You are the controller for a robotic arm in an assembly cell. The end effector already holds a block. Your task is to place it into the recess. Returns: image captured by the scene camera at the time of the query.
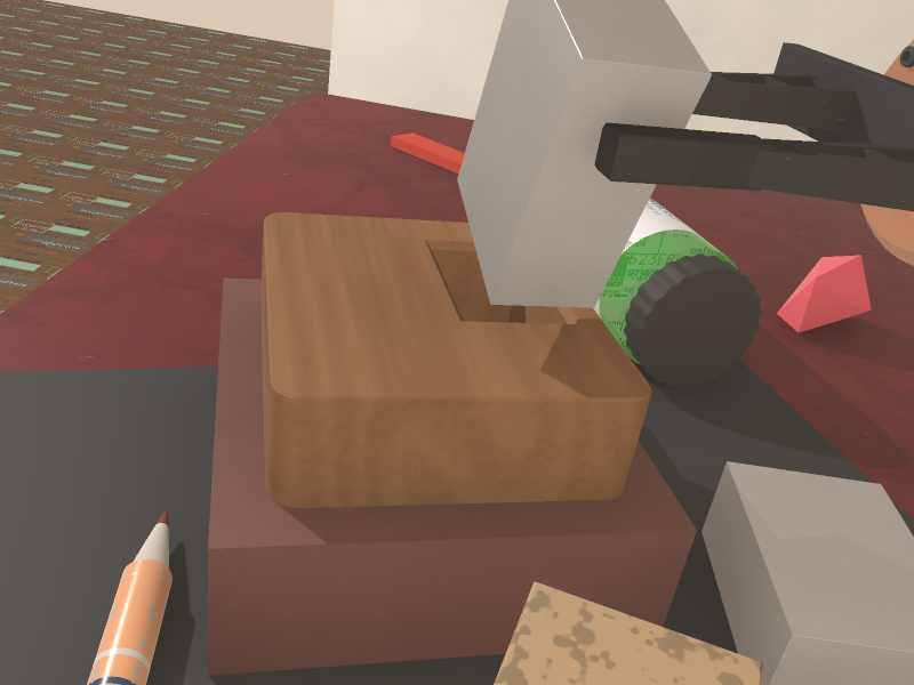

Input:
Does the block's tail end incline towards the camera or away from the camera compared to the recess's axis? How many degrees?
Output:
towards, 18 deg

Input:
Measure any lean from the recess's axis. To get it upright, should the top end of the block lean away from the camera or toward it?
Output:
away

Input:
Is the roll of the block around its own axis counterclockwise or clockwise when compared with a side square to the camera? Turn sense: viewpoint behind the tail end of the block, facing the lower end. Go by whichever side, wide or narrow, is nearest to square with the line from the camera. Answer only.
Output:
counterclockwise

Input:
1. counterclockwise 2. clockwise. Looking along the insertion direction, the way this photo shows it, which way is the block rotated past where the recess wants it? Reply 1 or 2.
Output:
1

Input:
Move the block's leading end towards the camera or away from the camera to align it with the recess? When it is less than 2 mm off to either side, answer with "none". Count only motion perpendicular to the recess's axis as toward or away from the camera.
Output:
away

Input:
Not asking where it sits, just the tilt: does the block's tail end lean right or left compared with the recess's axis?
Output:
right

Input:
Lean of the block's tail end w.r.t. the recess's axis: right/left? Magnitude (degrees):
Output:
right, 8 deg

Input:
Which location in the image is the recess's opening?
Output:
[497, 278]

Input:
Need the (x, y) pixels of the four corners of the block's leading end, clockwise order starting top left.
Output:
[457, 179], [549, 186], [594, 308], [490, 305]

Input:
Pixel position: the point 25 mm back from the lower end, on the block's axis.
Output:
[554, 156]

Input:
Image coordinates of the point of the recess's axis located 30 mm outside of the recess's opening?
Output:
[517, 168]

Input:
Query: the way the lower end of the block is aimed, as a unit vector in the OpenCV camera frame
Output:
[-0.23, 0.65, 0.73]

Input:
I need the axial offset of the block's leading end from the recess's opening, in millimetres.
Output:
16.8 mm

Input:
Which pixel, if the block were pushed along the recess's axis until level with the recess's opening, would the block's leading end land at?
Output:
[510, 303]
